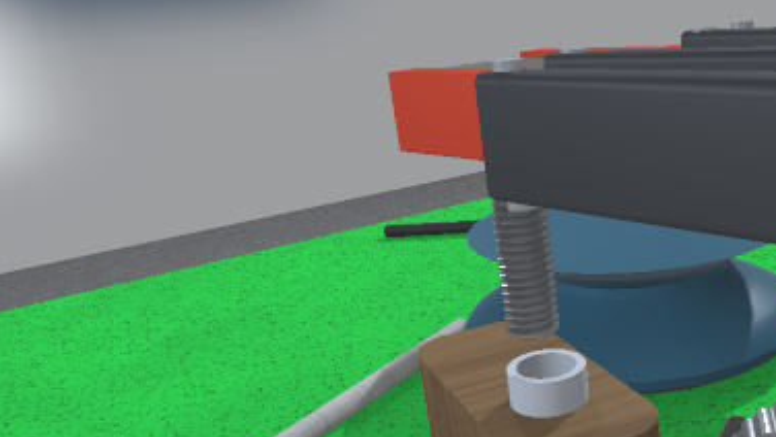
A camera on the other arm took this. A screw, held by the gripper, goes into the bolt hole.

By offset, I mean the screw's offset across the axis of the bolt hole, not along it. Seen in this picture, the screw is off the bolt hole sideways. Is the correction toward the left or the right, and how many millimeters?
Toward the right, 2.0 mm
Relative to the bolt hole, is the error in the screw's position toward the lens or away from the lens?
Away from the lens
